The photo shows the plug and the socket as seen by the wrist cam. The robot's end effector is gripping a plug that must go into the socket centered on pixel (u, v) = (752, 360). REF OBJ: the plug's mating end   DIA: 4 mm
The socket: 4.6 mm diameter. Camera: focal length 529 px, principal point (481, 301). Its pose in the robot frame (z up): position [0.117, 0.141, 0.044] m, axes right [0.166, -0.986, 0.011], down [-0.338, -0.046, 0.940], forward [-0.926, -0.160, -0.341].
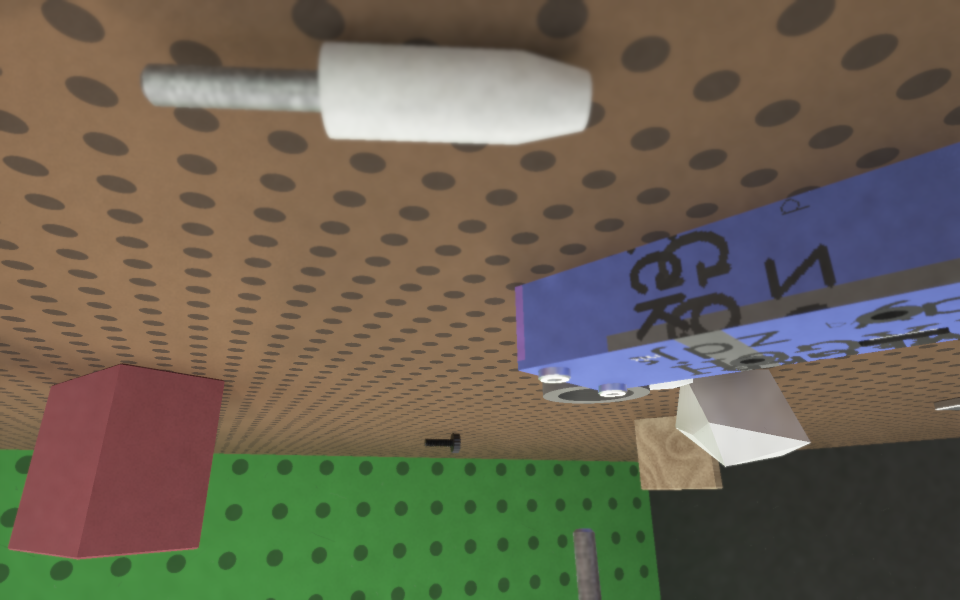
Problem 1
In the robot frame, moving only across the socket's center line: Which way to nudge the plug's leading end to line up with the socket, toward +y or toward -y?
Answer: -y

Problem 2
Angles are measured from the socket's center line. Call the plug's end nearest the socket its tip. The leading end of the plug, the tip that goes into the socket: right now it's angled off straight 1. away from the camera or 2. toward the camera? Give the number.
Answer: 1

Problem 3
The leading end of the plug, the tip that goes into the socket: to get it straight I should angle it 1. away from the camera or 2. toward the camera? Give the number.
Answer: 2

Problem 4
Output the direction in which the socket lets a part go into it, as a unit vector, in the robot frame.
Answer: [0.00, 0.00, -1.00]

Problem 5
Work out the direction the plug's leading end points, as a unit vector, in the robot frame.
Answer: [-0.12, -0.01, -0.99]
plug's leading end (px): (583, 529)
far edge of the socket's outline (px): (750, 363)
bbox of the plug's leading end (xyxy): [575, 528, 590, 529]
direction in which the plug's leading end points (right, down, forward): [-0.02, -0.89, 0.45]
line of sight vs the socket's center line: 78 deg
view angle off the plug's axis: 87 deg

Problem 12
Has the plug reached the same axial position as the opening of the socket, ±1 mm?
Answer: no
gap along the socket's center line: 31.0 mm
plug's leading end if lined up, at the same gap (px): (784, 527)
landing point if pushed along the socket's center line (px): (571, 366)
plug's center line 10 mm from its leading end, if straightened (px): (587, 589)
